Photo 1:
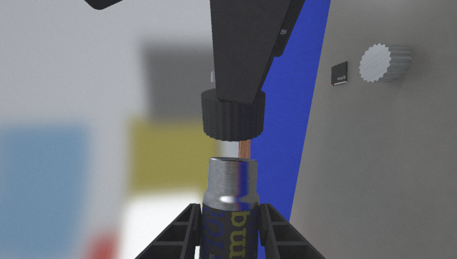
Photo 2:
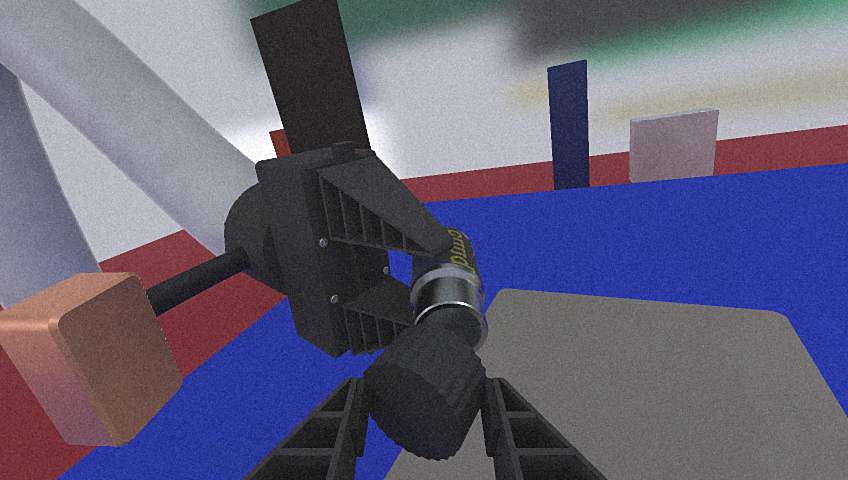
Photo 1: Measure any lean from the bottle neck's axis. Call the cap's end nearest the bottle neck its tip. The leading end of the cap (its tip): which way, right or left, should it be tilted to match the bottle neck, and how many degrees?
Left, 3°

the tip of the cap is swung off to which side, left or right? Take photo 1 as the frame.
right

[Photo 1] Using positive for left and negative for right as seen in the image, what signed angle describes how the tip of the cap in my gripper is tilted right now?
-3°

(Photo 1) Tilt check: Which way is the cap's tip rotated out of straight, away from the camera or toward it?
The tip is rotated 29° away from the camera.

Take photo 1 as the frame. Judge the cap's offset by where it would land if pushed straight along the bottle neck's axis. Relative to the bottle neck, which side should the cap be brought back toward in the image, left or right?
Right

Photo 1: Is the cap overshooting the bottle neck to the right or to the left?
left

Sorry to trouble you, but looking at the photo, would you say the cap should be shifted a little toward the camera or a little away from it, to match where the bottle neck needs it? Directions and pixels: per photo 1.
away

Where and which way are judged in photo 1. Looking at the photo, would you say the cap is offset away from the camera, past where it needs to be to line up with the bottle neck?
No
